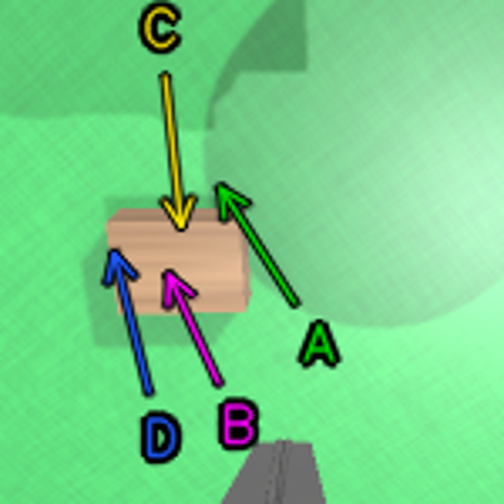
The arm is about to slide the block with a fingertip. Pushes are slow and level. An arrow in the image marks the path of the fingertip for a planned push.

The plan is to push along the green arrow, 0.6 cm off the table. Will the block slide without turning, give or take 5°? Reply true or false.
false
